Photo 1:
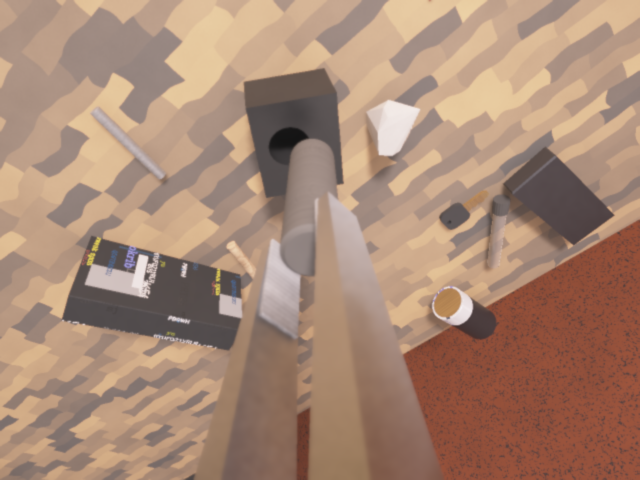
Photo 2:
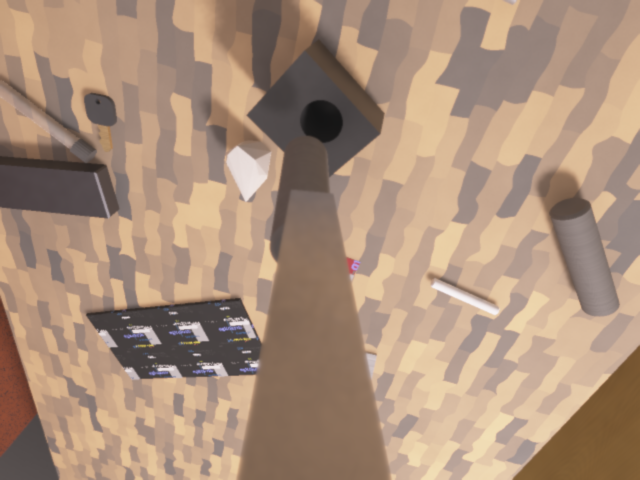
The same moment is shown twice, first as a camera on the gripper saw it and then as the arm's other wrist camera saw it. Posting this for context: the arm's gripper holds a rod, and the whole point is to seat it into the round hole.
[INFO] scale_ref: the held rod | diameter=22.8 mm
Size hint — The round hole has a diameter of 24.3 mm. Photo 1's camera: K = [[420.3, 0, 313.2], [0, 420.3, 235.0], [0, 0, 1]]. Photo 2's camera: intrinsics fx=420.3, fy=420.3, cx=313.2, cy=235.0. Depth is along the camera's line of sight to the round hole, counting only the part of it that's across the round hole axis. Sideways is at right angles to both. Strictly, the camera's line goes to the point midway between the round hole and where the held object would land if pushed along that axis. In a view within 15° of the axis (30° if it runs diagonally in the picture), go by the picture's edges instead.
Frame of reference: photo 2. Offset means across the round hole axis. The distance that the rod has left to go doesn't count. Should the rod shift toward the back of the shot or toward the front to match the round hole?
Toward the front
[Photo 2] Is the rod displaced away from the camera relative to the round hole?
Yes
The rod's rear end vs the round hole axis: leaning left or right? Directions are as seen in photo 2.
right
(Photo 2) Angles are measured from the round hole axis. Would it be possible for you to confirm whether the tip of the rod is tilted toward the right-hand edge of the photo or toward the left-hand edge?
It is tilted toward the left-hand edge.
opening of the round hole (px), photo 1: [289, 146]
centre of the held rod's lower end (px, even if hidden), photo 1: [312, 158]
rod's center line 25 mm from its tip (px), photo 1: [312, 179]
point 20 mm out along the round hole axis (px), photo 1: [293, 164]
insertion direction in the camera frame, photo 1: [-0.15, -0.64, 0.76]
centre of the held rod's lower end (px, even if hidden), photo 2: [305, 155]
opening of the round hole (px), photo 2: [321, 122]
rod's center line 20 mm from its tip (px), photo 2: [304, 171]
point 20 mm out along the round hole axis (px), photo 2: [314, 133]
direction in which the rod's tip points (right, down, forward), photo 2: [0.00, -0.54, 0.84]
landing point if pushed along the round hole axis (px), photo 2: [314, 139]
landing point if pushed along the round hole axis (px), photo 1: [305, 136]
